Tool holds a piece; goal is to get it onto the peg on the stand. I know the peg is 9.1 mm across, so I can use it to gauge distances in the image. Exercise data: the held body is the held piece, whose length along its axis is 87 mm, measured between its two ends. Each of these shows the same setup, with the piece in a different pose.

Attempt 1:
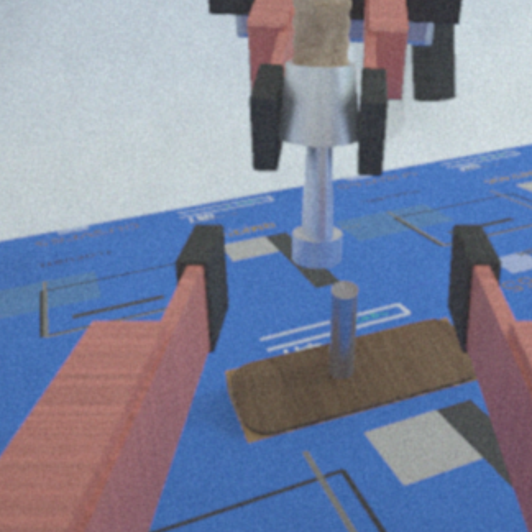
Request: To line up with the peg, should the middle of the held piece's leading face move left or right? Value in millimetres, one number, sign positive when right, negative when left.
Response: +9.5
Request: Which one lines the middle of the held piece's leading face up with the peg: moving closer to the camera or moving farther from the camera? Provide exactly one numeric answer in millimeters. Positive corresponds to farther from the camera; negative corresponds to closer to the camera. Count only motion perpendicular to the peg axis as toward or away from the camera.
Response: -0.3
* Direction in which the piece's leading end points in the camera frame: [-0.03, 0.93, 0.37]

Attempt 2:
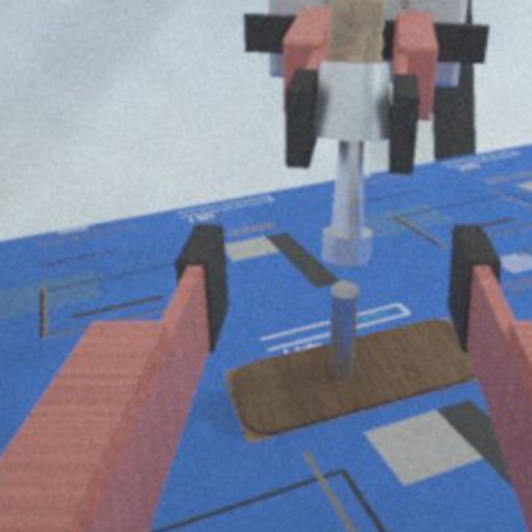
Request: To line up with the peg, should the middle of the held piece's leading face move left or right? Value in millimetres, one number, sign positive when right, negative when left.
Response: 0.0
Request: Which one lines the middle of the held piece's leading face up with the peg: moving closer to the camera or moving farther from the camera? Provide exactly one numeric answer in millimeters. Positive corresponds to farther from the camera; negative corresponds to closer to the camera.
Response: -1.3
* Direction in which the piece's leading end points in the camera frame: [-0.04, 0.95, 0.30]

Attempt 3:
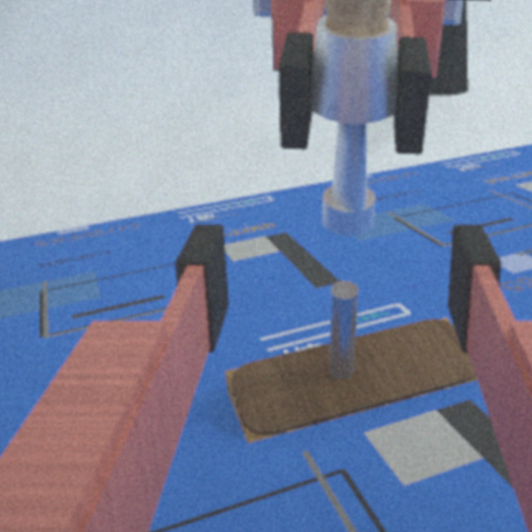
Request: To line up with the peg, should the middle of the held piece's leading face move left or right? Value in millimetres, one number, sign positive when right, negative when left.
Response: 0.0
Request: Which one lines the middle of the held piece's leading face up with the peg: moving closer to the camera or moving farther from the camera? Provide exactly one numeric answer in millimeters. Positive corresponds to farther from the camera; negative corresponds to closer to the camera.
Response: 0.0
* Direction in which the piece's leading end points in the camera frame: [-0.03, 0.79, 0.61]

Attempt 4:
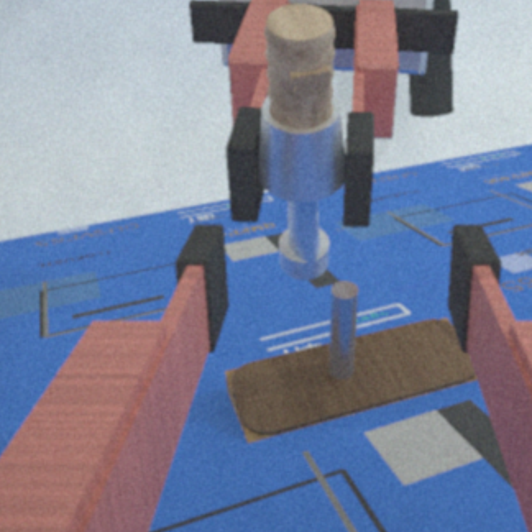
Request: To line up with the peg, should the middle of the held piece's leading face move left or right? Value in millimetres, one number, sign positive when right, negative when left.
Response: +13.6
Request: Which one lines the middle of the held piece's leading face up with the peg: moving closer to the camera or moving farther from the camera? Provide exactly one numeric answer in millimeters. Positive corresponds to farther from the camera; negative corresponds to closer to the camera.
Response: -0.6
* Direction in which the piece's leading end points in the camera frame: [-0.02, 0.65, 0.76]

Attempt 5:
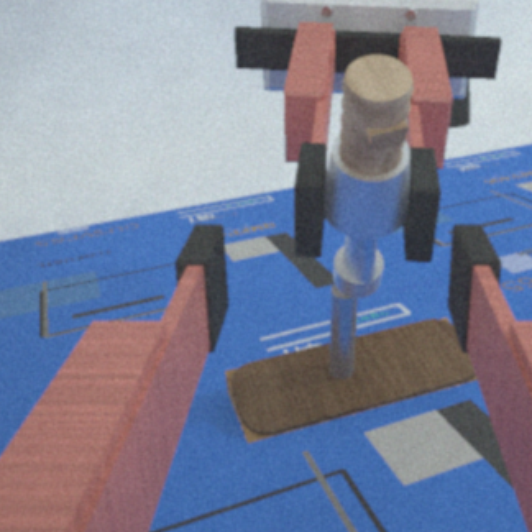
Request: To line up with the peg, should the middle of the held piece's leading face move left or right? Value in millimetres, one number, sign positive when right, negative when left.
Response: -3.9
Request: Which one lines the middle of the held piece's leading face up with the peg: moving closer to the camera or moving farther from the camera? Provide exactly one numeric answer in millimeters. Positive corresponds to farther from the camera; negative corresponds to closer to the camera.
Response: -0.6
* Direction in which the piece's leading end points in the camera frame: [-0.03, 0.56, 0.83]

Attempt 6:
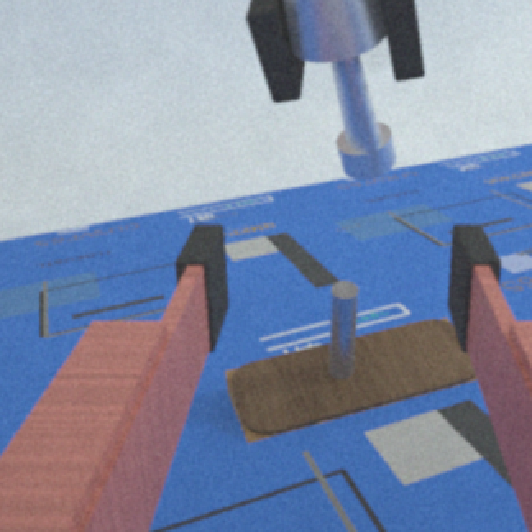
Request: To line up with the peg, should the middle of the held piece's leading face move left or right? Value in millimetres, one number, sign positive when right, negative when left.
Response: -5.5
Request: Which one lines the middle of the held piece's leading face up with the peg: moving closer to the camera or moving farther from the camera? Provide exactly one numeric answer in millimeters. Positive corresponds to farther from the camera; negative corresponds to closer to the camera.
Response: +1.4
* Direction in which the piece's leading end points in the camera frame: [0.21, 0.71, 0.67]
